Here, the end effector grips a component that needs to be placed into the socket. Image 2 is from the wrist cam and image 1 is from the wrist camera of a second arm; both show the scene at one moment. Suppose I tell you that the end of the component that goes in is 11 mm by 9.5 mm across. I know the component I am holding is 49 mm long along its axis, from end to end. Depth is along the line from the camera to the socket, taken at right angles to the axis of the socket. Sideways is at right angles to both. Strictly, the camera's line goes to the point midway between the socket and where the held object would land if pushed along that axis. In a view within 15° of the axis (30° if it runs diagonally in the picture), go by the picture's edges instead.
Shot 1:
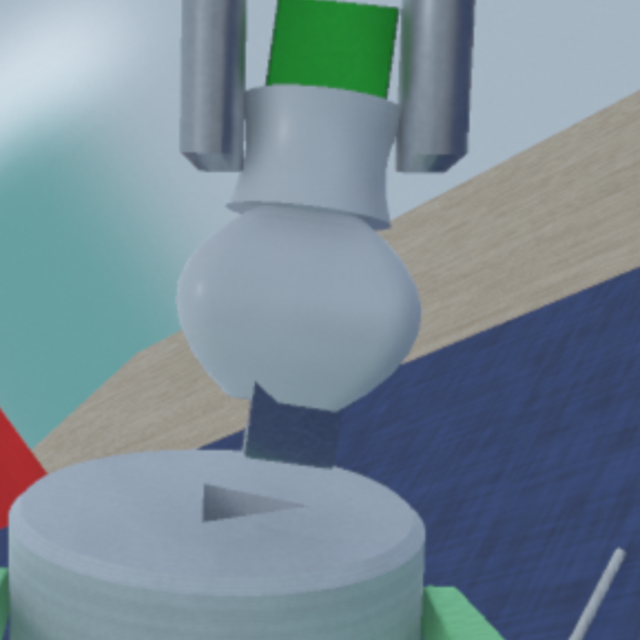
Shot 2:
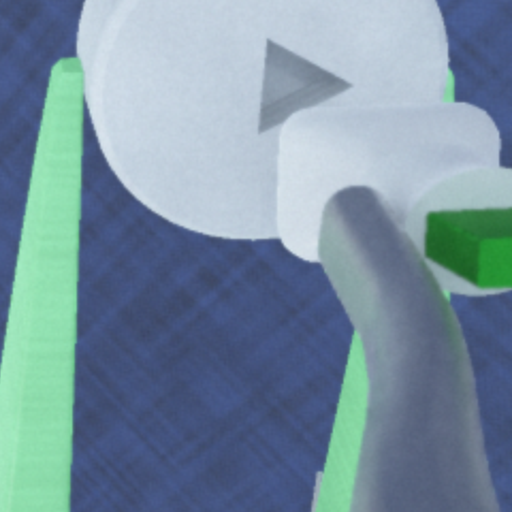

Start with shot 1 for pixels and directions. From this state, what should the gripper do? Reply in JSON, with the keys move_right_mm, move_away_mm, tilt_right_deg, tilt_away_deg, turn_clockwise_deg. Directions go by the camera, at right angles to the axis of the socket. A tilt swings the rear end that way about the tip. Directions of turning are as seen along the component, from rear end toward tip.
{"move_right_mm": -3.6, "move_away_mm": 5.8, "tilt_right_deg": -7, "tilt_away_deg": -15, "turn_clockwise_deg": -1}
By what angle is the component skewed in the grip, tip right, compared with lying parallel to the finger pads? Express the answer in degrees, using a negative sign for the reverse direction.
-7
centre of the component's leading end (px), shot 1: x=273, y=460
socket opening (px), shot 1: x=238, y=503
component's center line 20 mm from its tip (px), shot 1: x=299, y=272
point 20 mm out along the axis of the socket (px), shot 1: x=242, y=325
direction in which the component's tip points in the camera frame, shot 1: [-0.15, 0.99, -0.07]
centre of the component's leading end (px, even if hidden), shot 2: x=329, y=152
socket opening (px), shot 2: x=293, y=86
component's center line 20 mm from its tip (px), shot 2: x=402, y=189
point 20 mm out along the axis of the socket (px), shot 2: x=336, y=158
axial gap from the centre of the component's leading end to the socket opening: 0.68 cm
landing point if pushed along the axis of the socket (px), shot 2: x=314, y=128
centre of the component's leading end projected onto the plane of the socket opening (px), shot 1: x=271, y=522
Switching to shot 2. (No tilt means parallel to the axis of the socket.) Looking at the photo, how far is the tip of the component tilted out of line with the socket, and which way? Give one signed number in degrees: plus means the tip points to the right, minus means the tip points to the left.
-14°
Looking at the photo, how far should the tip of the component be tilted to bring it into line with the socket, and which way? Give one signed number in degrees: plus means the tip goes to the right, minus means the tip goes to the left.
14°
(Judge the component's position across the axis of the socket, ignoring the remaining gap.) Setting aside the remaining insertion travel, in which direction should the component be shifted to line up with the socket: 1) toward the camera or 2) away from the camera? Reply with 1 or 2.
1
